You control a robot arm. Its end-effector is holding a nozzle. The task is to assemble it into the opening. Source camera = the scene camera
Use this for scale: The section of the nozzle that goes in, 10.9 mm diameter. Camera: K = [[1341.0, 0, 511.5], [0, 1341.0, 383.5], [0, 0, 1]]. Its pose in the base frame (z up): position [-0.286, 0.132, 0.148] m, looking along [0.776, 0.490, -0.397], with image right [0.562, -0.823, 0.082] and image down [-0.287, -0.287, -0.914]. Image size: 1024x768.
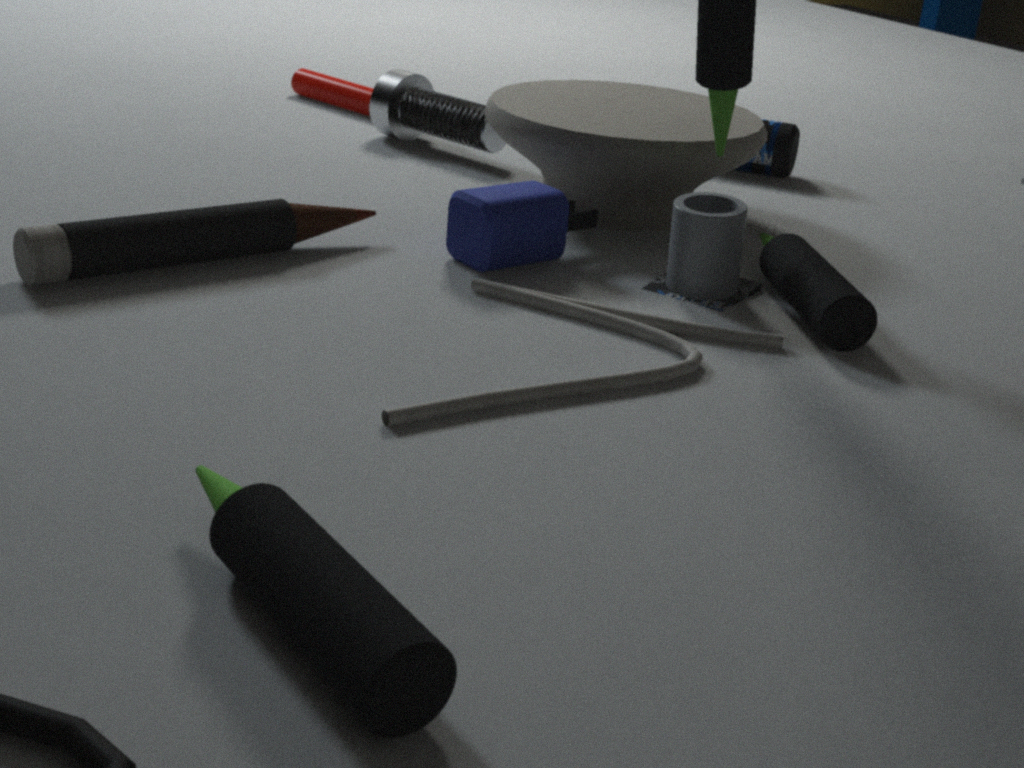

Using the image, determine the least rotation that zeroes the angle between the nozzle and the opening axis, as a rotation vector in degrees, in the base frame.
[1, 6, 0]
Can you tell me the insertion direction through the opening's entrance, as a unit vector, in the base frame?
[0.09, 0.00, -1.00]
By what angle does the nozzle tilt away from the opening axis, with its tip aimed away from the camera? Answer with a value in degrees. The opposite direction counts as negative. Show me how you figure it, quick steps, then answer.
Tip at (720, 155)
50 mm back along its center line: (726, 9)
If it were straight, that would be at (736, 7)
The difference has a component of 2.6 px closer to the camera
At about 0.64 px/mm, that's 2.6 / 0.64 = 4.1 mm
Its tail end leans asin(4.1 / 50) = 5° that way, so its tip points farther from the camera
So: 5
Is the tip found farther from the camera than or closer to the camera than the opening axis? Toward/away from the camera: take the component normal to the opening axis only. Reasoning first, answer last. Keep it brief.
Tip at (720, 155), opening at (710, 204)
Gap along the axis ≈ 10.9 mm
Pushed straight in, it lands at (716, 185)
Its miss has a component of 19.0 px farther from the camera
Scale that way ≈ 0.97 px/mm
Offset = 19.0 / 0.97 = 19.6 mm
So: farther
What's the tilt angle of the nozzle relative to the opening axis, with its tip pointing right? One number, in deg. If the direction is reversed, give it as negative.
3
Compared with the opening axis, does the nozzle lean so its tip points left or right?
right
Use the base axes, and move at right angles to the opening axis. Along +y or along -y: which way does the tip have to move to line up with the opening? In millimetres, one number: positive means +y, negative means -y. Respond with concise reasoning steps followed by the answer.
Move right ≈ -1.3 mm, along [0.42, -0.91, 0.04]
Move farther from the camera ≈ -19.6 mm, along [0.90, 0.42, 0.08]
y: -1.3 × -0.91 + -19.6 × 0.42 = -7.0 mm
So: -7.0
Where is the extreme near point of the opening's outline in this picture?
(709, 213)
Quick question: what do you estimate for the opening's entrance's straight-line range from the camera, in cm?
45.7 cm
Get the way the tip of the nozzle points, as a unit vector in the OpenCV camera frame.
[0.04, 0.85, 0.52]
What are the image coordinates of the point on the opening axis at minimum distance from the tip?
(714, 172)
